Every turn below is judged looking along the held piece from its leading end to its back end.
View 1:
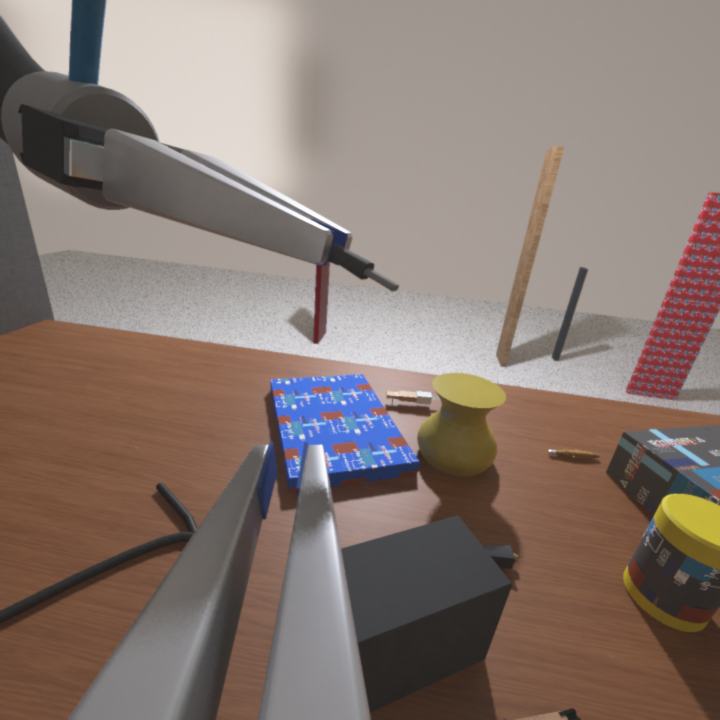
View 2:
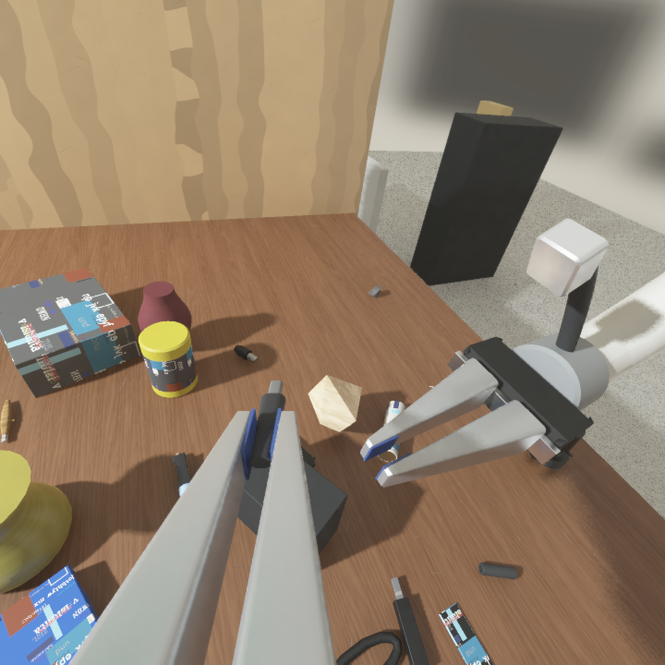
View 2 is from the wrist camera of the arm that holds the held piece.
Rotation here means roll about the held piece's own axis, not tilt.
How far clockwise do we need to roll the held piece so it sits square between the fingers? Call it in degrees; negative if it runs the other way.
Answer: -1
